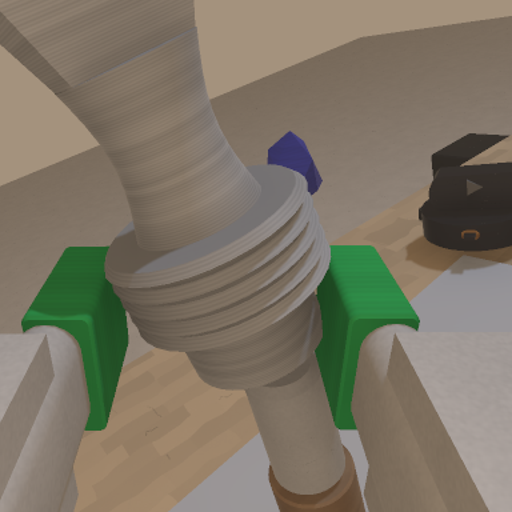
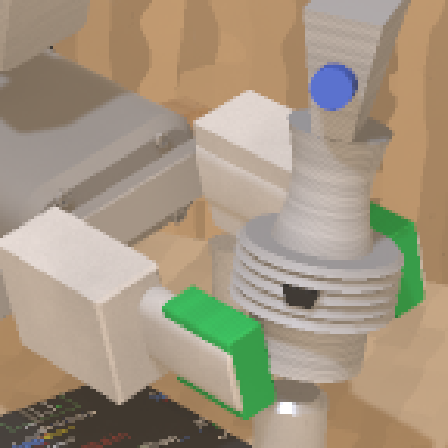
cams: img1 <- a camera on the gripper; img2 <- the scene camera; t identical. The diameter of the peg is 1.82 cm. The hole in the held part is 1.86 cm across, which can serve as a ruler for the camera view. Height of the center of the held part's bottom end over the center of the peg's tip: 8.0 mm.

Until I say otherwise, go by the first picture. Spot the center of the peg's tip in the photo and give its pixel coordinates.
(279, 364)

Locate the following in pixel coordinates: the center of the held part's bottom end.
(257, 339)

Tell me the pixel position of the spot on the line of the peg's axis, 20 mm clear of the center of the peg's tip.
(257, 289)

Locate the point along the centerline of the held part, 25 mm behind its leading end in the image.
(211, 241)

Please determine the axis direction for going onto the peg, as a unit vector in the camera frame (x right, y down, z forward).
[0.28, 0.85, 0.45]

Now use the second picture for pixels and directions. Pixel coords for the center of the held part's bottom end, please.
(303, 359)

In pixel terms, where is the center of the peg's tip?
(292, 390)

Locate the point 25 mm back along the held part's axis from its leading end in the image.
(318, 265)

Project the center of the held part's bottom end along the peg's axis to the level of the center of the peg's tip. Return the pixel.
(300, 387)

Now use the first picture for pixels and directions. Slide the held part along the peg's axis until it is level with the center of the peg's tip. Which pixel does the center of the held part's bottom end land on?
(266, 367)

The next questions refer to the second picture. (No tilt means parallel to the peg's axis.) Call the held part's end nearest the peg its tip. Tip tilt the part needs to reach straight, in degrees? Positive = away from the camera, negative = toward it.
+5°

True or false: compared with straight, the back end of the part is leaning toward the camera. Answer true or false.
false

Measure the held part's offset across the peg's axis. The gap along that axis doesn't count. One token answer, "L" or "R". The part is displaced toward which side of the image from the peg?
R

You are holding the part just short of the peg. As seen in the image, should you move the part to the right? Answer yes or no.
No

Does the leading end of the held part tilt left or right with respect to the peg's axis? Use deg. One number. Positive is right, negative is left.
-5

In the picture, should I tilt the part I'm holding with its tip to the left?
No

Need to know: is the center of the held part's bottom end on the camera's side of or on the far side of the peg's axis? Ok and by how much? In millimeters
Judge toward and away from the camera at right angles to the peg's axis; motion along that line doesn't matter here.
2.0 mm to the far side
